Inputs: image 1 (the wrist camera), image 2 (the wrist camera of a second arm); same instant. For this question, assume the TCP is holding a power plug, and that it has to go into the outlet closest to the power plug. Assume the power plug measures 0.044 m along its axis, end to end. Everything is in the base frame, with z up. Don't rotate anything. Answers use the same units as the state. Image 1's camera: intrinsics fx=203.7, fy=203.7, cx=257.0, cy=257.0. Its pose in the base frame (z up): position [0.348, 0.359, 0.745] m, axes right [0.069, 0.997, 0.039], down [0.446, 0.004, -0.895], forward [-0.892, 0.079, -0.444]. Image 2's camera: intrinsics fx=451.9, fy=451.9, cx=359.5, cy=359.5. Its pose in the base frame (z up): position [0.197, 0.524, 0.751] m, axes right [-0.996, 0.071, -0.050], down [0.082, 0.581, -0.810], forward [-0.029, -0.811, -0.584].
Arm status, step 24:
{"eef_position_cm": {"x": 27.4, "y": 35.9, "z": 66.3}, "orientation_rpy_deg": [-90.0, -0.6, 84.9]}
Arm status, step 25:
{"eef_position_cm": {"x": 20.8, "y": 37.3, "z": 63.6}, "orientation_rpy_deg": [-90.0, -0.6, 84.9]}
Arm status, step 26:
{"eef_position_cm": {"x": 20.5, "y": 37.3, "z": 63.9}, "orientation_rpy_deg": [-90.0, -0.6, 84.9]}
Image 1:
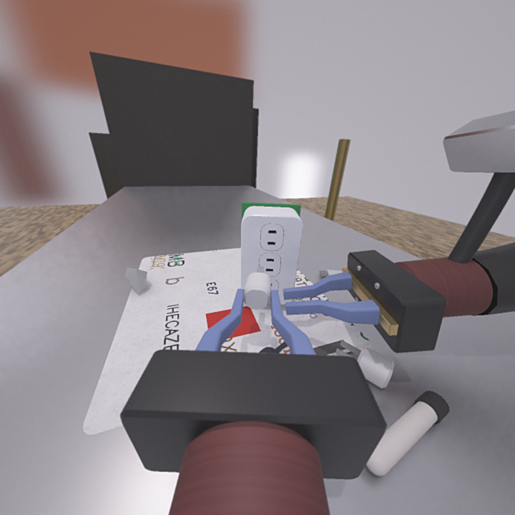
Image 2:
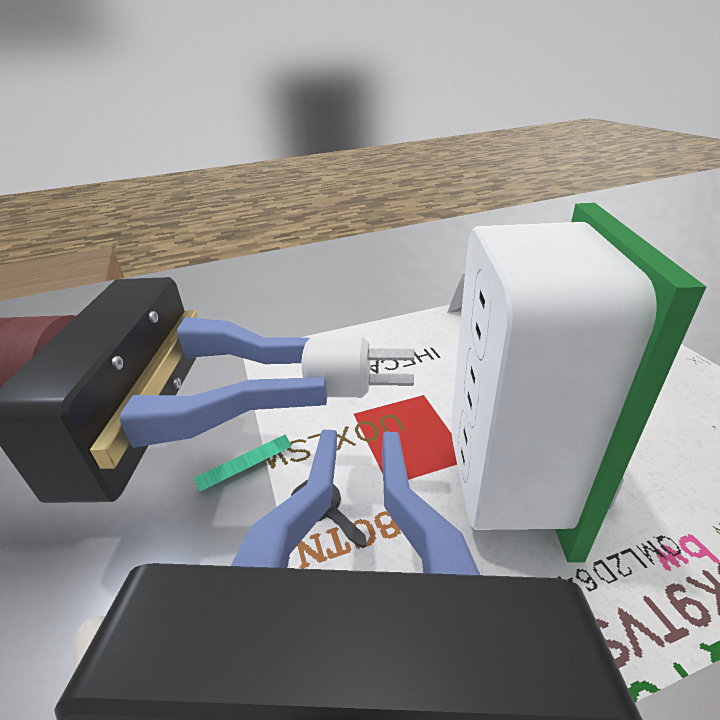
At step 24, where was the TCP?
{"x": 27.4, "y": 35.9, "z": 66.3}
